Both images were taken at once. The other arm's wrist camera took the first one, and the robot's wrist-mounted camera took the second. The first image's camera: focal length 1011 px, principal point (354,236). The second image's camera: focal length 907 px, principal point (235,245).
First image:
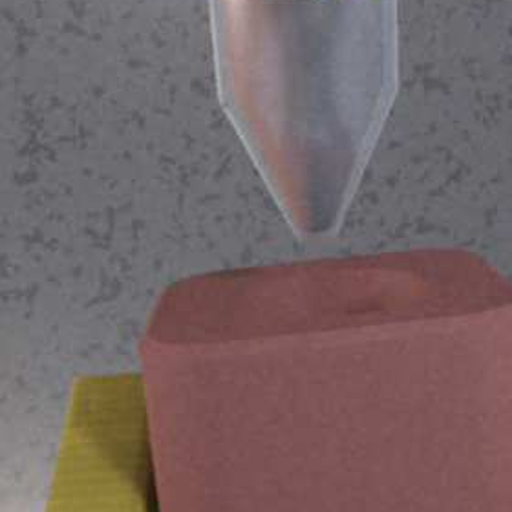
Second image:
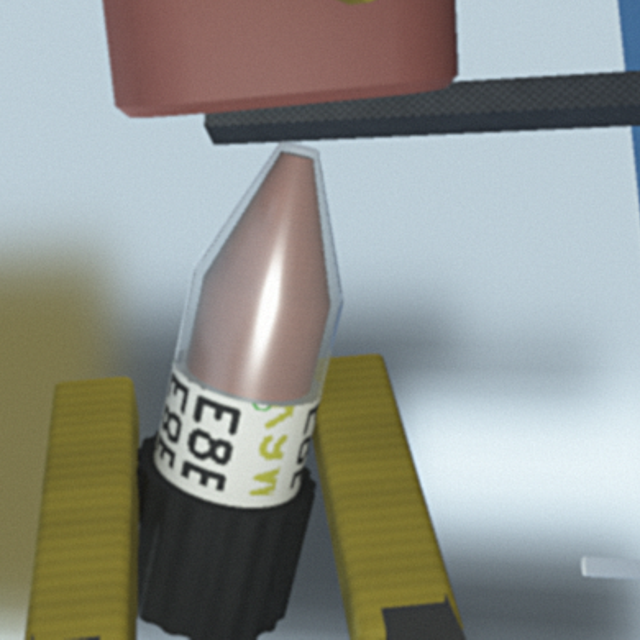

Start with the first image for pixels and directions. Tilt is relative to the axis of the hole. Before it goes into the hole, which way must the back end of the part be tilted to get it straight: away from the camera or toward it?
The back end must be tilted 17° away from the camera.
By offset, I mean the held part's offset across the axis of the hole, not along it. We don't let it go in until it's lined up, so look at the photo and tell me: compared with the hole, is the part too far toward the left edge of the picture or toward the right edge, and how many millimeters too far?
Toward the left edge, 1 mm
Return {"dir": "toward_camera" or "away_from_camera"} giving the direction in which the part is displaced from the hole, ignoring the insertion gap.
{"dir": "away_from_camera"}
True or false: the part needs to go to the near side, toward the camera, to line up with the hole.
True
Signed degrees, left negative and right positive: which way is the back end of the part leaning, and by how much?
+2°
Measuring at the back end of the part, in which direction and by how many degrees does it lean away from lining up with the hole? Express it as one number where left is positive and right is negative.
-2°
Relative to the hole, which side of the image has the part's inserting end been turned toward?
Left
